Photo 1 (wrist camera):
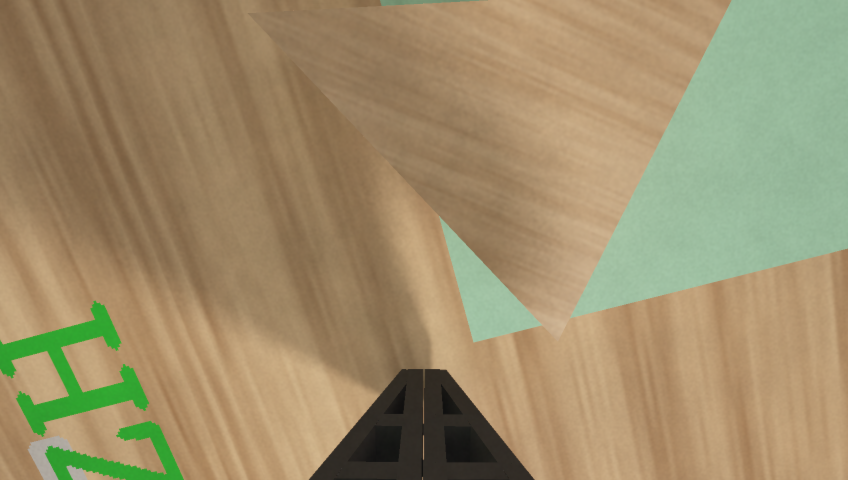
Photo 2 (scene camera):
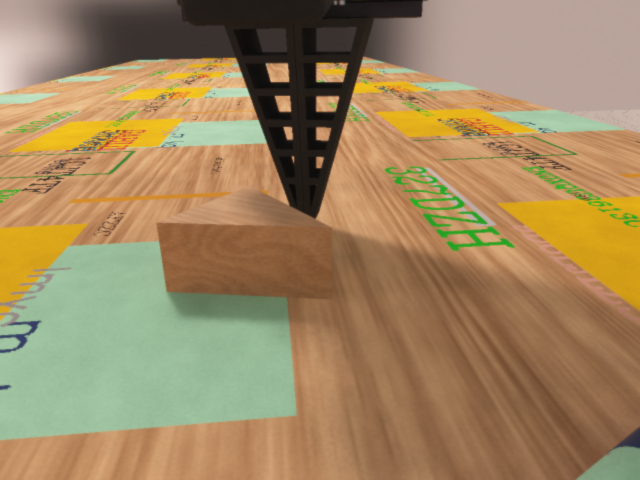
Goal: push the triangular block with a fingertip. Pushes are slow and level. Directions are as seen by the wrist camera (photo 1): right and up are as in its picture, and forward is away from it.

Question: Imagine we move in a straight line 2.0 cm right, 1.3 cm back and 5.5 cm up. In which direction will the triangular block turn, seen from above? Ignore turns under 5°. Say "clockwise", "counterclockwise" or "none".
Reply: counterclockwise

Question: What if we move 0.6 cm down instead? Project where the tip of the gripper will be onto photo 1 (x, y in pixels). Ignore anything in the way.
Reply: (423, 431)

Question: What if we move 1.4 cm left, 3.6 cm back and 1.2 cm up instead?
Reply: (309, 402)
